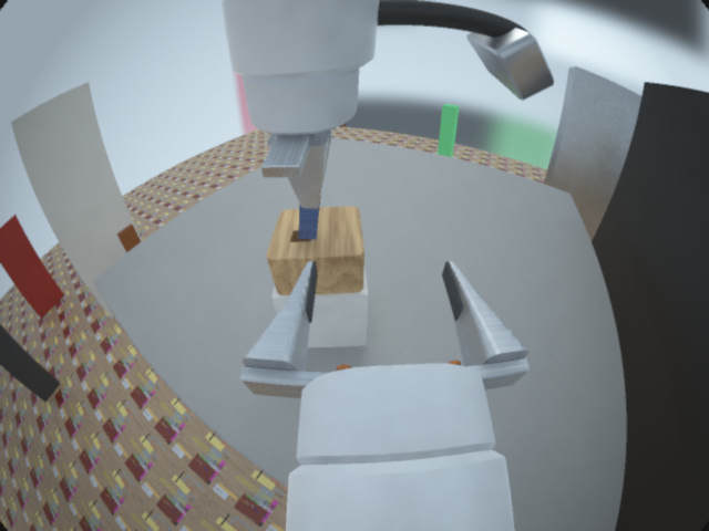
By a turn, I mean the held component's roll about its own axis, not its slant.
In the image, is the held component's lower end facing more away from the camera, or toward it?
away

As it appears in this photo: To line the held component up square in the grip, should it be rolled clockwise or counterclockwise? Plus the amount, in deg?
clockwise, 7°
